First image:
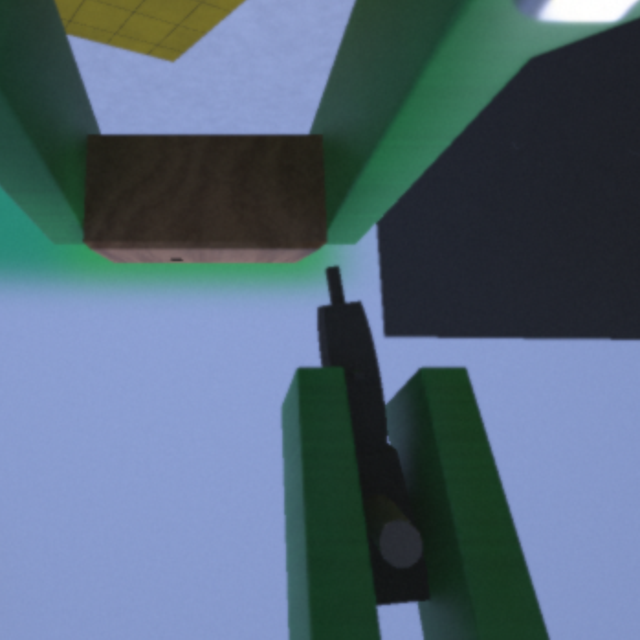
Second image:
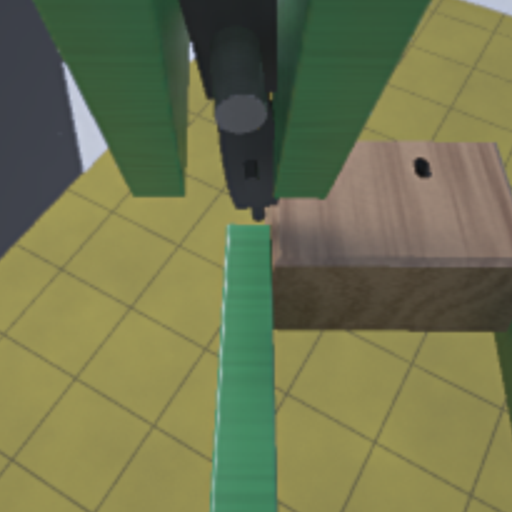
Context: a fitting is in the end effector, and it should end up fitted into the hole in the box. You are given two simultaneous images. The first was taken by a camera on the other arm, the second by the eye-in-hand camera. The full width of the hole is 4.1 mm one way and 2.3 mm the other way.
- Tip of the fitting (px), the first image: (332, 267)
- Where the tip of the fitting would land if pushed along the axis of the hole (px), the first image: (331, 253)

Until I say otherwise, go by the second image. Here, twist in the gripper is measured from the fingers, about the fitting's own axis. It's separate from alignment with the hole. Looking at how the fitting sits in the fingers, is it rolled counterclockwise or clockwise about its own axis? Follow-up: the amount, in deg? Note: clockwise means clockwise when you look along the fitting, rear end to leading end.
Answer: Unclear from this view: probably between 15 deg clockwise and 17 deg counterclockwise. A closer look or another angle would help.

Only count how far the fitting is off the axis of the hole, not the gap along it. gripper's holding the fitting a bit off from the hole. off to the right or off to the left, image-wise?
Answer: to the left

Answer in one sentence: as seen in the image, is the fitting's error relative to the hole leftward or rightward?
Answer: Its error is leftward.
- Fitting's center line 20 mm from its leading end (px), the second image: (243, 98)
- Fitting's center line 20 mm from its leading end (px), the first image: (356, 413)
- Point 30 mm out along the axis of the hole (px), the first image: (174, 459)
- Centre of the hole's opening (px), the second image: (422, 168)

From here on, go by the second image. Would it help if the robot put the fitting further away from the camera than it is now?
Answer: Yes
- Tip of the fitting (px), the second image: (258, 211)

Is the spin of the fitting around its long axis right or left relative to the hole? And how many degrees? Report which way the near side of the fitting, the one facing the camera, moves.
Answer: Unclear from this view: probably between 14 deg left and 18 deg right. I'd look again from closer, or from another side.
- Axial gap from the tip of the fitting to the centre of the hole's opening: 2.0 mm
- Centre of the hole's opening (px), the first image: (176, 259)

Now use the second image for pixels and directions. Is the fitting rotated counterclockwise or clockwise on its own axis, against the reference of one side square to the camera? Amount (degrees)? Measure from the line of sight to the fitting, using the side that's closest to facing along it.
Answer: Hard to tell from this view: somewhere between 22 deg clockwise and 10 deg counterclockwise. I'd look again from closer, or from another side.

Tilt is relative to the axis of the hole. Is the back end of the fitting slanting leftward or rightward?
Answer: It slants leftward.
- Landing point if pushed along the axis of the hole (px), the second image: (257, 221)
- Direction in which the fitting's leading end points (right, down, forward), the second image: [0.11, 0.68, 0.72]

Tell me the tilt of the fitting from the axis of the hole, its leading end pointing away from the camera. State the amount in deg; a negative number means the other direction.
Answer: +3

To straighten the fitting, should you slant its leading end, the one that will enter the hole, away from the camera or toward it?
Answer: toward
